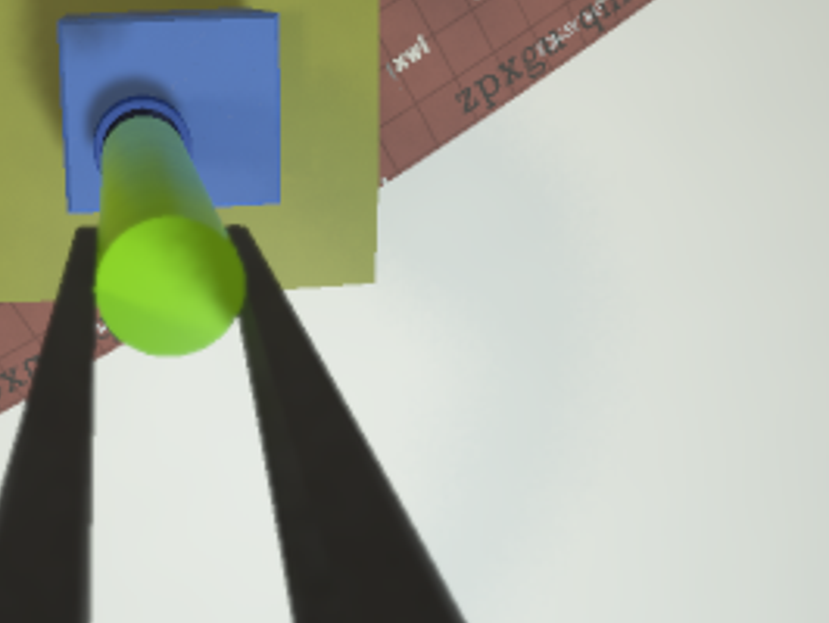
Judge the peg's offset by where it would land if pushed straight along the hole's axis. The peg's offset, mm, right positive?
-1 mm
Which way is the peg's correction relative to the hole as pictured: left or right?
Right
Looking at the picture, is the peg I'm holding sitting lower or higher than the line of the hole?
higher
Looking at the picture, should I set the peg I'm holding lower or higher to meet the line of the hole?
lower
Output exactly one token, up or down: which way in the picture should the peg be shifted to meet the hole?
down
